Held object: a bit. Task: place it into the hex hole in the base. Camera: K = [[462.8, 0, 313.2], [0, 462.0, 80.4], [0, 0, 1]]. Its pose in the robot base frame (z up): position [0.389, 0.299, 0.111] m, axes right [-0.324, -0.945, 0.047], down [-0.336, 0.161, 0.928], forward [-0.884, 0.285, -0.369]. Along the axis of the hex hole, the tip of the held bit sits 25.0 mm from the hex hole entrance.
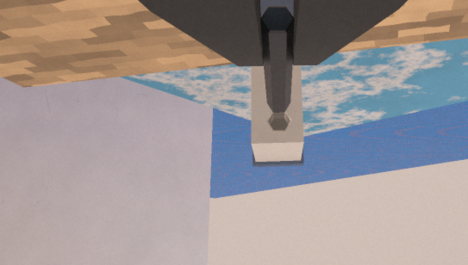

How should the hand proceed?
It's lined up and straight, so push it straight in.
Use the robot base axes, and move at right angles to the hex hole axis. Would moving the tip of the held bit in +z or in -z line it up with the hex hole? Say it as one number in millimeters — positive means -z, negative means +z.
0.0
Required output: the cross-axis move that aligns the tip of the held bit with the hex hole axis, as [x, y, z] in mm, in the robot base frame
[0.0, 0.0, 0.0]
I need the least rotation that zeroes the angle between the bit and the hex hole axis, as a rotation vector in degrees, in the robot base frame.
[0, 0, 0]
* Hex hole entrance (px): x=279, y=120
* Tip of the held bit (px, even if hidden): x=278, y=103
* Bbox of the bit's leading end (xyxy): [269, 94, 288, 111]
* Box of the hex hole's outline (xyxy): [268, 111, 289, 130]
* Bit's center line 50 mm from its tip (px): x=277, y=52
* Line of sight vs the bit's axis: 19°
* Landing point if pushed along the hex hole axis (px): x=279, y=120
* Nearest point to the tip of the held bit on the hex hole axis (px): x=278, y=103
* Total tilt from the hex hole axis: 0°
